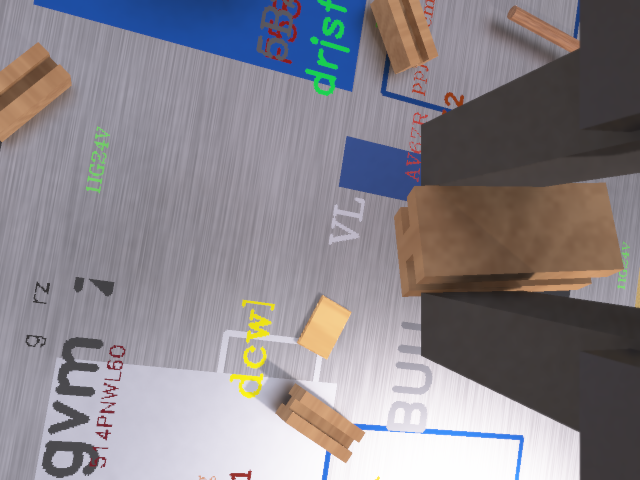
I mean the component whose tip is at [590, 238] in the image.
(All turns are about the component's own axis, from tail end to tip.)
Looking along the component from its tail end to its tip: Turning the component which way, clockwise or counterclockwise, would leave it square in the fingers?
clockwise
